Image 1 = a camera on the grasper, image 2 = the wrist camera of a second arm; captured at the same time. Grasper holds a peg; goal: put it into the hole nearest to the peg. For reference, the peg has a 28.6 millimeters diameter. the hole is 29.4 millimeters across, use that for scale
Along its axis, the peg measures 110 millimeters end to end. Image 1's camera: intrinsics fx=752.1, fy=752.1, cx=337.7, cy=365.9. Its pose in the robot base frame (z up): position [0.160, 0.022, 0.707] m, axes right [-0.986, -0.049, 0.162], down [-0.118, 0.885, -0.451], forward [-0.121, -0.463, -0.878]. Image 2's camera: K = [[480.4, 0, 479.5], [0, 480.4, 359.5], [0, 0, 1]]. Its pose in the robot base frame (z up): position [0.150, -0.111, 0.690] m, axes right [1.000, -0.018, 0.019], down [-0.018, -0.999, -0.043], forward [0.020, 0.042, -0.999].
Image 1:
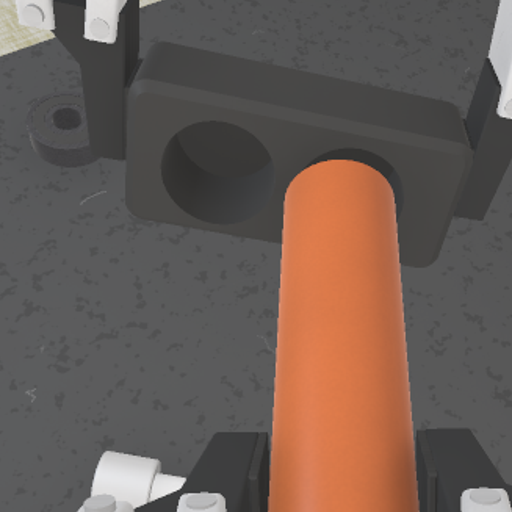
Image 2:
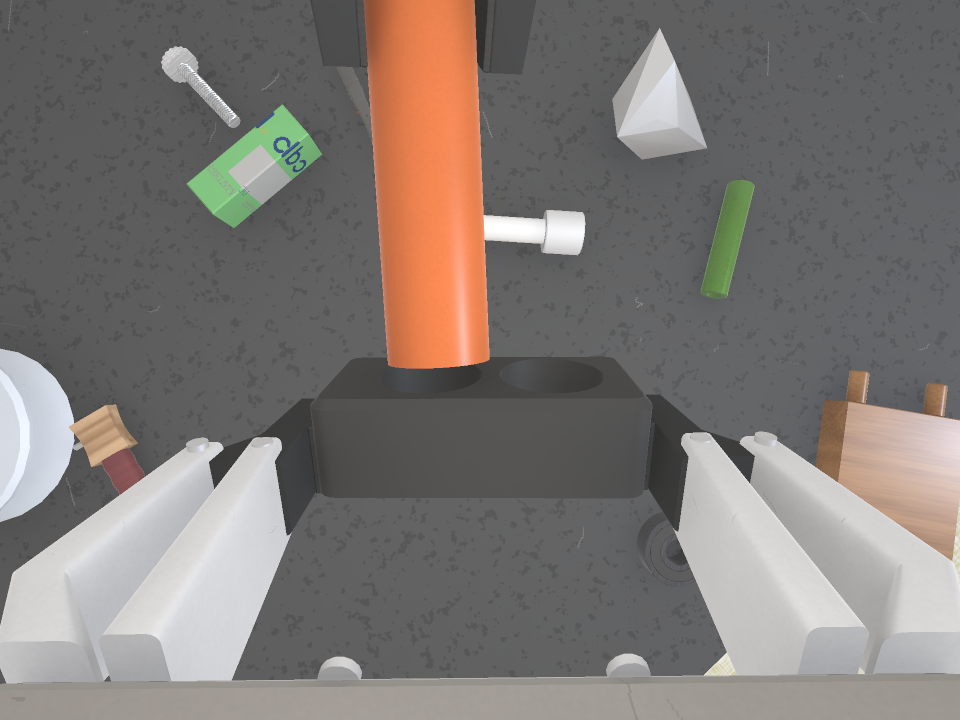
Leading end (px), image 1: x=339, y=204
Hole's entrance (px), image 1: x=348, y=199
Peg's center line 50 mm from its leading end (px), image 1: x=341, y=357
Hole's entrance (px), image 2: x=430, y=374
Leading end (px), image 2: x=439, y=360
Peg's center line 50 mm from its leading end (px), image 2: x=429, y=177
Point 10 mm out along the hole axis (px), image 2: x=429, y=340
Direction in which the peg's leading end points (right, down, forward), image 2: [0.04, 0.99, 0.13]
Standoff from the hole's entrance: 4.3 mm
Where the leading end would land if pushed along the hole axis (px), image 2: x=439, y=375
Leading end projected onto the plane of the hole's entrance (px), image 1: x=339, y=196
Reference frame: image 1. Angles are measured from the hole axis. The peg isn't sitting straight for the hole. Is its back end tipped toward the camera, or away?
Away
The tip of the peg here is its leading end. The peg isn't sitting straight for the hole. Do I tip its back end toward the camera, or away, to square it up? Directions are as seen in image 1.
Toward
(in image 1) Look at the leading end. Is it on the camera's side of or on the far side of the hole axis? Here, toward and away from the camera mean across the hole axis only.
Camera's side
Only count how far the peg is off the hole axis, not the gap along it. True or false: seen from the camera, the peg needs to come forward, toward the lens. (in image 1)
False
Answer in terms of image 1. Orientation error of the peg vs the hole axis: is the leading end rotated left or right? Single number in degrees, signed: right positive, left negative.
0
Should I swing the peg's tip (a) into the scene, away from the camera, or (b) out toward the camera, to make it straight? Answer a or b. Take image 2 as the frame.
a
